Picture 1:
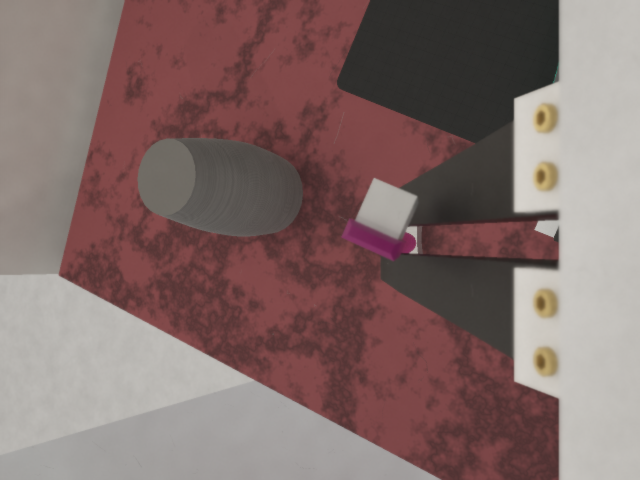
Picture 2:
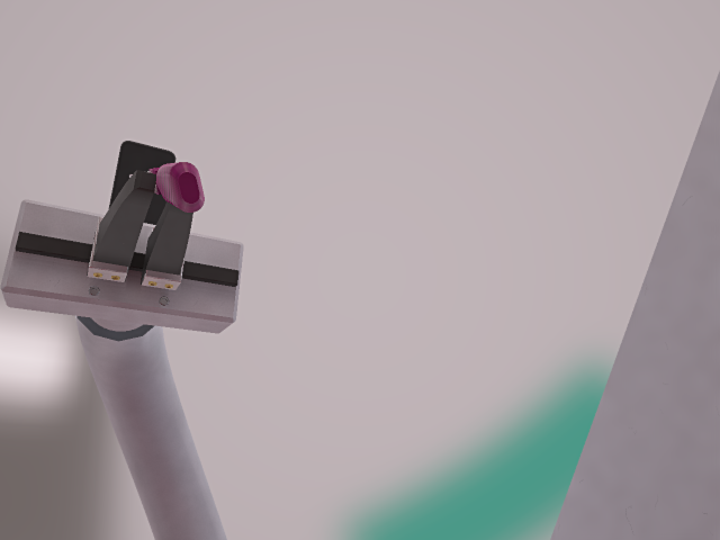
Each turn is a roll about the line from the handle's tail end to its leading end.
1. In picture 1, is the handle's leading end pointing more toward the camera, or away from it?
Away
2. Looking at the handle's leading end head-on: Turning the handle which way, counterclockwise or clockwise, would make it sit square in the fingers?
Clockwise
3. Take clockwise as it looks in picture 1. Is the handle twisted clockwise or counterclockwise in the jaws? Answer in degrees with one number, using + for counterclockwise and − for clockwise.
-24
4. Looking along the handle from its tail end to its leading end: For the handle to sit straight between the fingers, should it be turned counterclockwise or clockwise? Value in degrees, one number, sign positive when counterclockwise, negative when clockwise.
24
